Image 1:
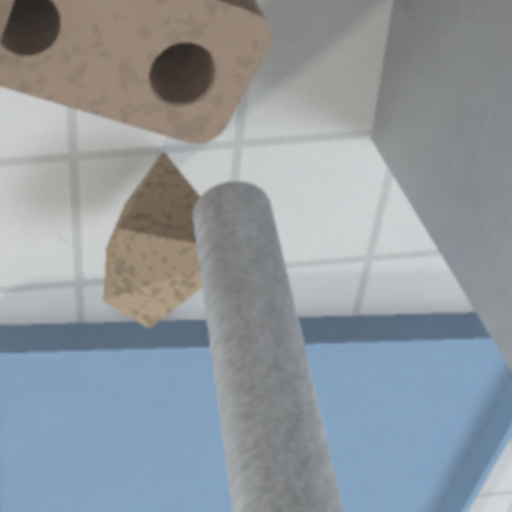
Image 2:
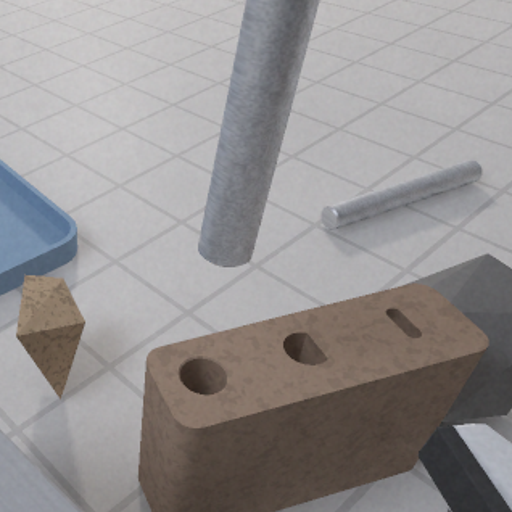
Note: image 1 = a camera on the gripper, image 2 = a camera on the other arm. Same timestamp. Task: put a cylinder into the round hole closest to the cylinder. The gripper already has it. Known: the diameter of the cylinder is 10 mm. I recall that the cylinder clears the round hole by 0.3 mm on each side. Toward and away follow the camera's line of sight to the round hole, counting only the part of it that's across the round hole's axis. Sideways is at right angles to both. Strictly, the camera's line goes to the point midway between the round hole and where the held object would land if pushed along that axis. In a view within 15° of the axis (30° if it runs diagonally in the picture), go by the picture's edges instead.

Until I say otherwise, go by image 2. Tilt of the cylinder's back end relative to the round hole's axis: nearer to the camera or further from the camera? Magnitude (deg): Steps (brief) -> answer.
If it were straight, the cylinder would be seen about 51° from end-on
It's seen about 56° from end-on
Its back end leans 56 - 51 = 5° further from the camera, so its leading end points nearer to the camera
Answer: further, 5°

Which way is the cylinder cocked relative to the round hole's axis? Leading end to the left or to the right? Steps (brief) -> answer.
Leading end at (224, 253)
30 mm back along its center line: (259, 101)
If it were straight, that would be at (248, 107)
The difference has a component of 9.4 px to the right
At about 6.6 px/mm, that's 9.4 / 6.6 = 1.4 mm
Its back end leans asin(1.4 / 30) = 3° that way, so its leading end points to the left
Answer: left
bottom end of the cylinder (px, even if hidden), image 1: (231, 209)
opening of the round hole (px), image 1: (182, 74)
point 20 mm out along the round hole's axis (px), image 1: (207, 143)
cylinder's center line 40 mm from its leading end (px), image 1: (277, 458)
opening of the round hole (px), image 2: (203, 375)
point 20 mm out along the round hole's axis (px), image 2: (213, 313)
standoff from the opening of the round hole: 35.9 mm
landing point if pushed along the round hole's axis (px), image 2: (203, 374)
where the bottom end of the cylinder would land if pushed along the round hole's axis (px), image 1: (182, 74)
